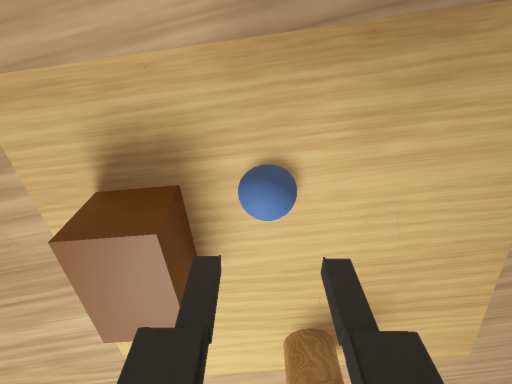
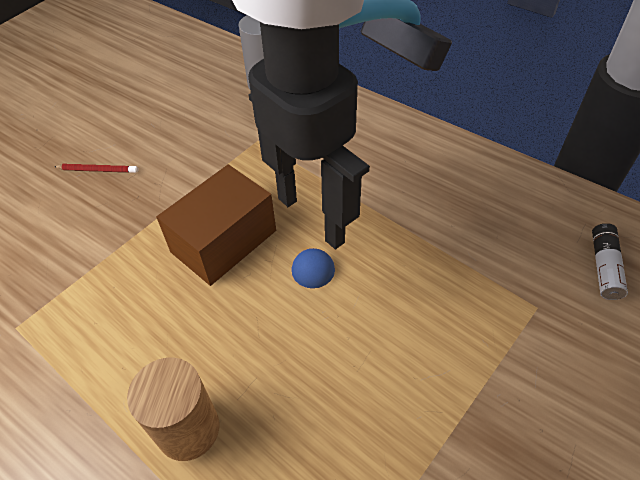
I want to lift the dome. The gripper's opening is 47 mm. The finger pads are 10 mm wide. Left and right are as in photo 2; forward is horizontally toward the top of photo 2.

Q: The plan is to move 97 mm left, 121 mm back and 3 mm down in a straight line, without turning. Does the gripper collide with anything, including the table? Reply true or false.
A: true
